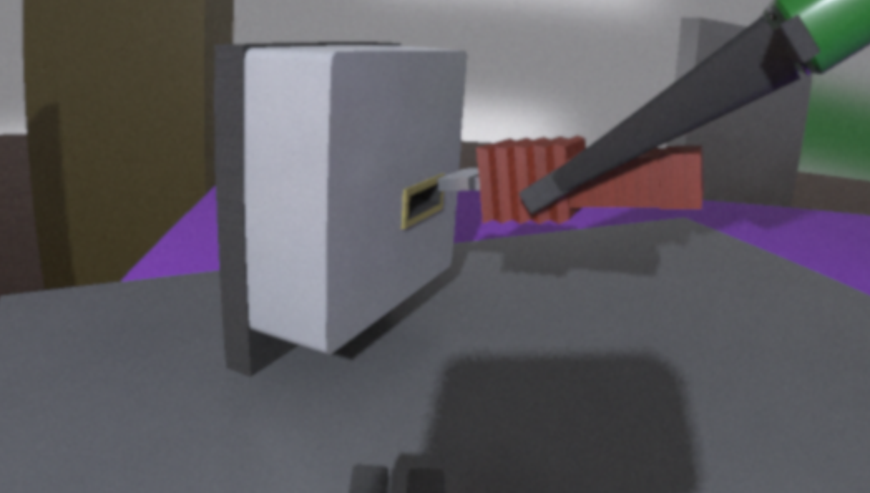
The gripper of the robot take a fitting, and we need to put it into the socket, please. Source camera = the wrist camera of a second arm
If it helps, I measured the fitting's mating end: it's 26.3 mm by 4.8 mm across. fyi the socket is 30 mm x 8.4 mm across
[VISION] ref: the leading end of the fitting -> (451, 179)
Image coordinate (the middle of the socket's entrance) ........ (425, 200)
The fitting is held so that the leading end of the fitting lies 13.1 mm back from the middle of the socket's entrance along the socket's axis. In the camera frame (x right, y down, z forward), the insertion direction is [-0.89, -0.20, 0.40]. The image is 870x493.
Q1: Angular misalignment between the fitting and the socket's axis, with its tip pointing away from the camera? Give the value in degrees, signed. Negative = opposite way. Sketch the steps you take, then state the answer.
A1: If it were straight, the fitting would be seen about 68° from end-on
It's seen about 66° from end-on
Its back end leans 68 - 66 = 2° toward the camera, so its tip points away from the camera
Answer: 2
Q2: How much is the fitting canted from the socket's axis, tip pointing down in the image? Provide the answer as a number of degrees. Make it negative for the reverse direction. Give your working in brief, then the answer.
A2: Tip at (451, 179)
50 mm back along its center line: (574, 176)
If it were straight, that would be at (573, 201)
The difference has a component of 24.0 px up in the image
At about 2.68 px/mm, that's 24.0 / 2.68 = 9.0 mm
Its back end leans asin(9.0 / 50) = 10° that way, so its tip points down in the image
Answer: 10
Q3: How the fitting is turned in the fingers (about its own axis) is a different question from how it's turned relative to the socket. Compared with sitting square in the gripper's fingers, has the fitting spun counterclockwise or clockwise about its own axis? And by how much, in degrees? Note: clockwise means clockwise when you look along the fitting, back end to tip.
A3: Clockwise, 1 degree
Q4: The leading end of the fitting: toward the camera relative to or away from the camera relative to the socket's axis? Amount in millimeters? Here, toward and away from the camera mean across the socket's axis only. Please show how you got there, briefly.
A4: Tip at (451, 179), socket at (425, 200)
Gap along the axis ≈ 13.1 mm
Pushed straight in, it lands at (421, 174)
Its miss has a component of 8.3 px toward the camera
Scale that way ≈ 0.99 px/mm
Offset = 8.3 / 0.99 = 8.4 mm
Answer: Toward, 8.4 mm
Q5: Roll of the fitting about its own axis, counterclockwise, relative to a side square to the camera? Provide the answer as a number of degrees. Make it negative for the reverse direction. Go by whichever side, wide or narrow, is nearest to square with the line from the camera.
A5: 8
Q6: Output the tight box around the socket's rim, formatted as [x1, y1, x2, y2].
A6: [408, 183, 441, 217]
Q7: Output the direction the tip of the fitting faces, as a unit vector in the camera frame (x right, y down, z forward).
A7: [-0.89, -0.02, 0.46]
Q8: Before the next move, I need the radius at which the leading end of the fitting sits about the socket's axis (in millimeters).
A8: 13.1 mm
